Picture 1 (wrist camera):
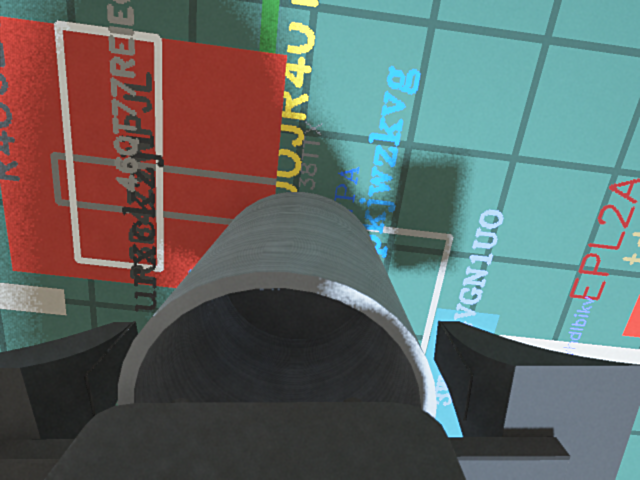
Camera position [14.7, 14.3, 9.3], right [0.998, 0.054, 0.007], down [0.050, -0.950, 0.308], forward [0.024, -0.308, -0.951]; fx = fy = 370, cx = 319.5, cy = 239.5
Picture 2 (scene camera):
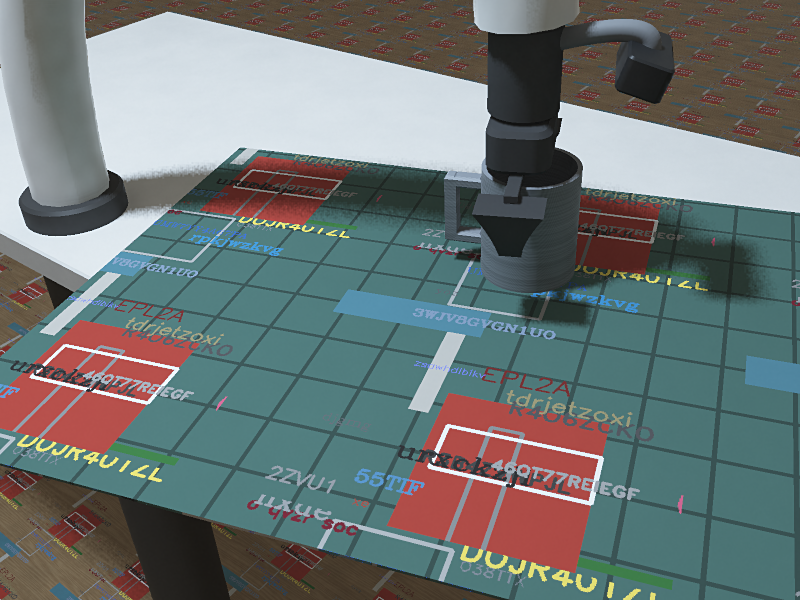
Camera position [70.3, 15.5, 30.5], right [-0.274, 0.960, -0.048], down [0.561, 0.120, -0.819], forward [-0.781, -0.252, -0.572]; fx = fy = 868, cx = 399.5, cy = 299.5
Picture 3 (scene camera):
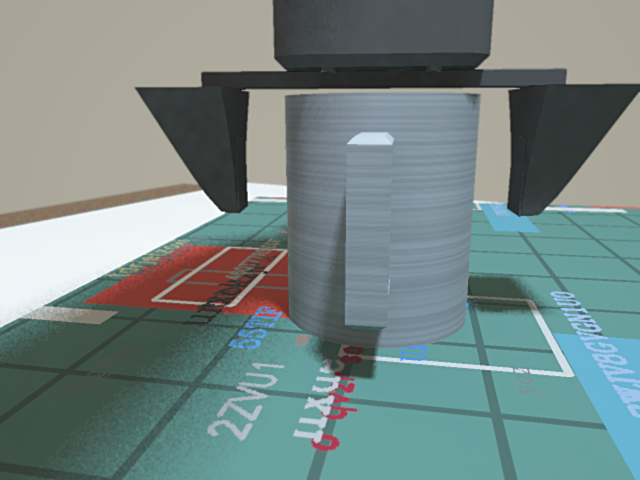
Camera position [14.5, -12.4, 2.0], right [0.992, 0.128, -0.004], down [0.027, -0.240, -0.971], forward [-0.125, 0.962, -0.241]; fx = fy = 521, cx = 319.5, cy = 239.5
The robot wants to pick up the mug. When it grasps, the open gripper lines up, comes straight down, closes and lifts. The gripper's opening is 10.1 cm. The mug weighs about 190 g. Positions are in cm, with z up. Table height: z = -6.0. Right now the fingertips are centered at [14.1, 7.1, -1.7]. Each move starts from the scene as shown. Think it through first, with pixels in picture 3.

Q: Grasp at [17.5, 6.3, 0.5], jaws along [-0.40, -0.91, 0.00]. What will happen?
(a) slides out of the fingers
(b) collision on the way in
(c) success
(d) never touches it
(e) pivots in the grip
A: Open fingertips: [423, 169] and [507, 147]
Their height above the table: 6.5 cm
Way in: a finger hits the mug at [391, 144].
Answer: b

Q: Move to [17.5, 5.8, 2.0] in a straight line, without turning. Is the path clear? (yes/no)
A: Path of the gripper's tip: [375, 211] to [481, 108]
Height above the table: 4.3 cm to 8.0 cm
After 2.7 cm, a finger hits the mug at [285, 95].
Answer: no

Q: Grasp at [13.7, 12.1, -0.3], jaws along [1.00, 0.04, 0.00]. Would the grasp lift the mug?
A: Open fingertips: [262, 160] and [480, 161]
Their height above the table: 5.7 cm
Way in: clear.
The fingers overlap it by 2.8 cm from their tips.
They meet a corner or a slope.
That's too steep for friction to hold.
Answer: No
